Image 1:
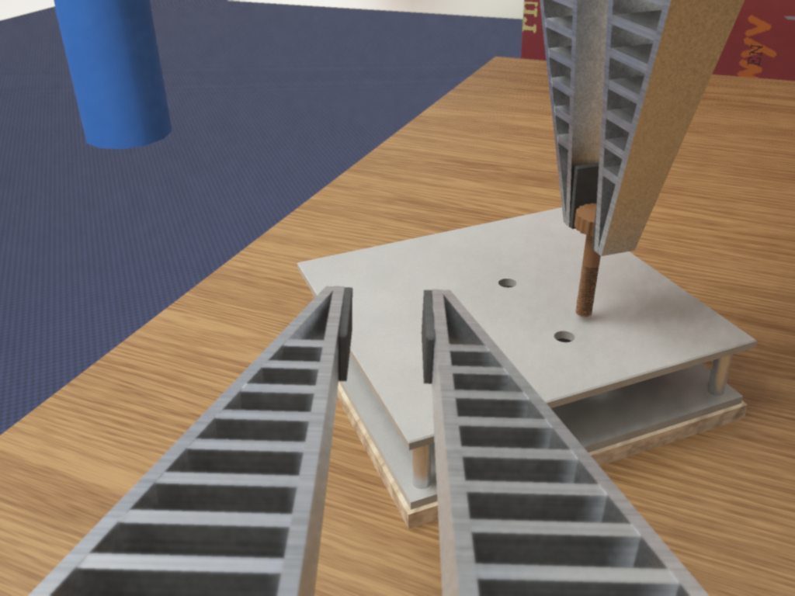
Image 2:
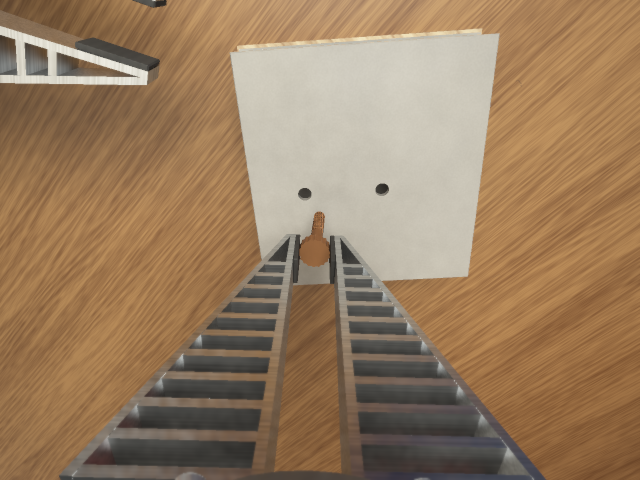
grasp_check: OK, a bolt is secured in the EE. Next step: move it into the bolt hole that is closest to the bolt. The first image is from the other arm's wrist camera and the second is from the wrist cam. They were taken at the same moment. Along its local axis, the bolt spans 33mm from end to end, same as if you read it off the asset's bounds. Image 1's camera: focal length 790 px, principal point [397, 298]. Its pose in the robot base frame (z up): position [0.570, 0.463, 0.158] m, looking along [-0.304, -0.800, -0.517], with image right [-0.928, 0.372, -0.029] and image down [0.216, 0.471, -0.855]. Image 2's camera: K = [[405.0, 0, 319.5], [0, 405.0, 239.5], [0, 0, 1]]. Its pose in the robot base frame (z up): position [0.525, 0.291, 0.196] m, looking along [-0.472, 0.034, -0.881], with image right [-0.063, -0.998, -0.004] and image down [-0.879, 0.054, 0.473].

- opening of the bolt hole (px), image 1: [564, 336]
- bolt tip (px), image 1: [583, 312]
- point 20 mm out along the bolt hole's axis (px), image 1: [570, 276]
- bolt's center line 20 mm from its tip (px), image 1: [592, 255]
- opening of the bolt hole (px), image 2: [304, 194]
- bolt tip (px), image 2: [319, 216]
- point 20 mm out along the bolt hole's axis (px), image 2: [303, 212]
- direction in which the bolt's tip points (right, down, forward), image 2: [0.06, -0.47, 0.88]
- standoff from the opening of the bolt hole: 2.2 mm
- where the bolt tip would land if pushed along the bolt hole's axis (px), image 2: [319, 214]
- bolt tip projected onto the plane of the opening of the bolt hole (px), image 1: [582, 318]
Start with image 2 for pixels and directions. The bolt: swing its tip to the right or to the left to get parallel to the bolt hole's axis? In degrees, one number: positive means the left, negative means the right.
+3
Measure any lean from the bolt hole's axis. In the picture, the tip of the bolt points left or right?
right
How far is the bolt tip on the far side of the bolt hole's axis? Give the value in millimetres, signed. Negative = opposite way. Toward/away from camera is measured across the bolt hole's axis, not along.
+9.3
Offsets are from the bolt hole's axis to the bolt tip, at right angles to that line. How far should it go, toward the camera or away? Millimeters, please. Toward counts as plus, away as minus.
+9.3 mm
